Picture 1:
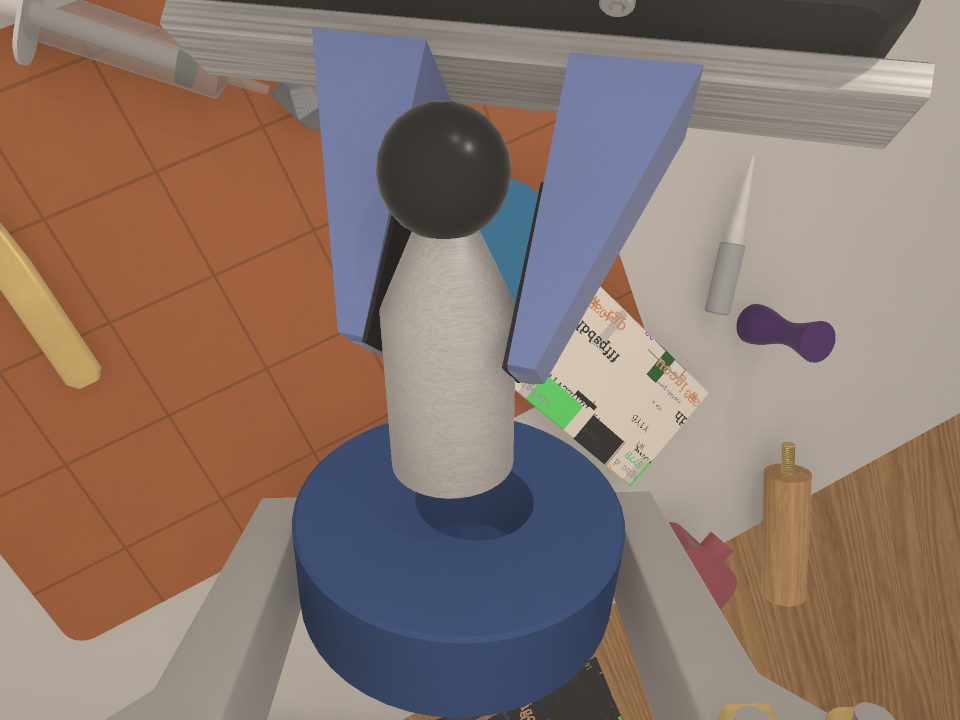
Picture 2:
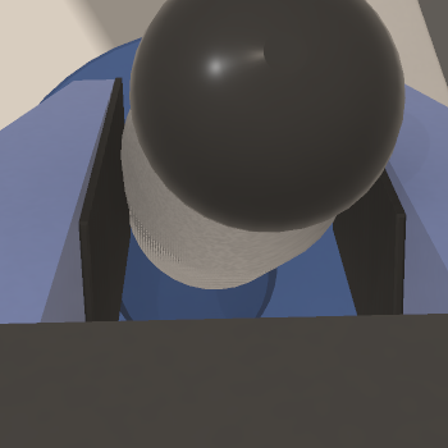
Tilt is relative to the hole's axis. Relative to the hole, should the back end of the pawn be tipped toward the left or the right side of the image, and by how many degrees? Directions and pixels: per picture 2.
Toward the left side, 3 degrees
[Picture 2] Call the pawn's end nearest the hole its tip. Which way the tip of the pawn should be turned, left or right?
It should be turned to the right.
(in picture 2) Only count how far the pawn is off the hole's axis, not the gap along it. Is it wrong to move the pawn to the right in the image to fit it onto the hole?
Yes
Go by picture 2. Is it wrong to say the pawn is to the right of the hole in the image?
No
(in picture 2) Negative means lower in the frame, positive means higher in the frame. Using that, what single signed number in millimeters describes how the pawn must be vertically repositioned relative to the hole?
-6.2 mm
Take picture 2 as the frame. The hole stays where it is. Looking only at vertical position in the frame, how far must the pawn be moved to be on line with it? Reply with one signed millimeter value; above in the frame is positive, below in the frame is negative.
-6.2 mm
